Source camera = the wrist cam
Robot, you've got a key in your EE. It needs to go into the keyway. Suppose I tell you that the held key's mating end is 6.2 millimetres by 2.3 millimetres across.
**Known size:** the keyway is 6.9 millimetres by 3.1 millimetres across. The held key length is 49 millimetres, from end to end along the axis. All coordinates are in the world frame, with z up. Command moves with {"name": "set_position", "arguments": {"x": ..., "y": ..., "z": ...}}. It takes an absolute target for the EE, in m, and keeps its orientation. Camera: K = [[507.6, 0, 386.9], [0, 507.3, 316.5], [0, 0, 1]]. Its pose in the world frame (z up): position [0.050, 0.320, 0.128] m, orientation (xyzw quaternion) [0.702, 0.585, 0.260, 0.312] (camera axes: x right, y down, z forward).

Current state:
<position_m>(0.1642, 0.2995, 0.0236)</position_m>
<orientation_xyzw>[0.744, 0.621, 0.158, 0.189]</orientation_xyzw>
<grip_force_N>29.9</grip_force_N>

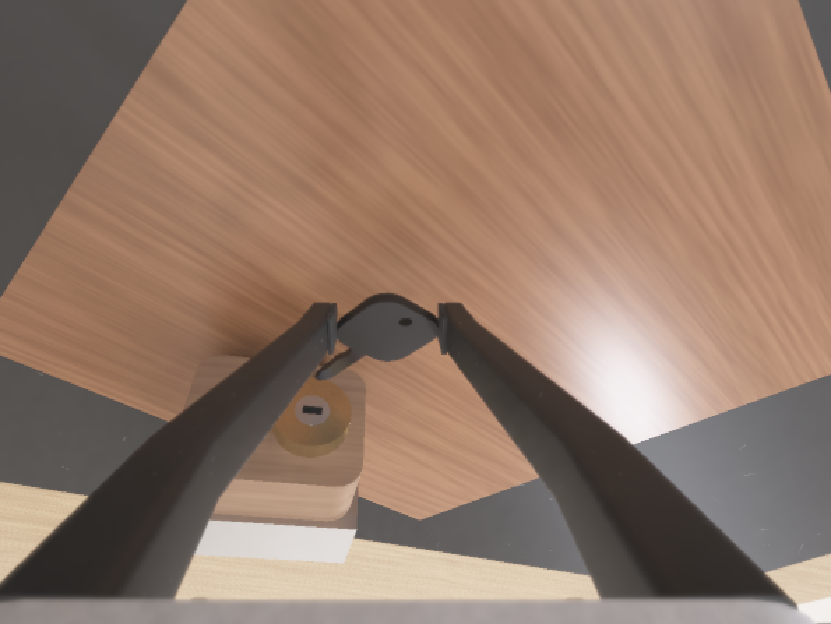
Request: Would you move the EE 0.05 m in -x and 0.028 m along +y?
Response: {"name": "set_position", "arguments": {"x": 0.1142, "y": 0.3275, "z": 0.0236}}
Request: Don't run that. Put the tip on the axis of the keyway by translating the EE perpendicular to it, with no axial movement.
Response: {"name": "set_position", "arguments": {"x": 0.1641, "y": 0.2993, "z": 0.0304}}
